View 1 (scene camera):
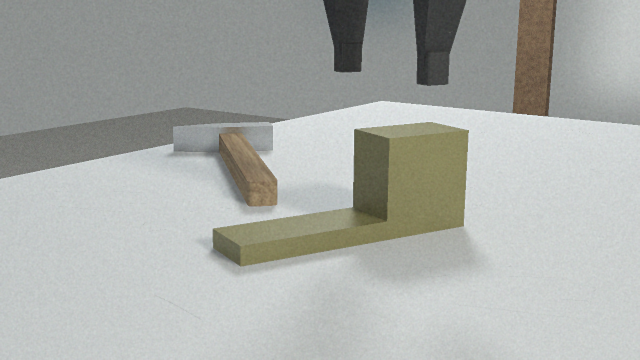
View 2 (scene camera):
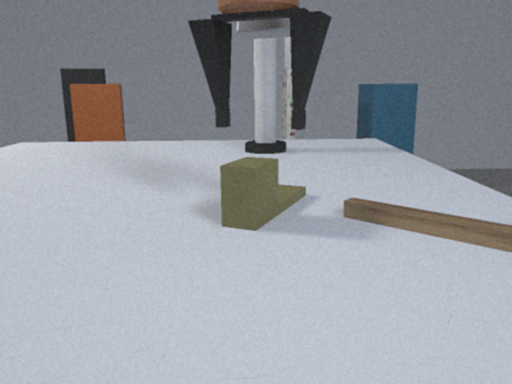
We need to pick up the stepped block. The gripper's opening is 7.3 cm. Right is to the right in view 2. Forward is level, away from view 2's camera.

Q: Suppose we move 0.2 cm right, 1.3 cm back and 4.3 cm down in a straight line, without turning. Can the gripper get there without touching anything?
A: Yes.
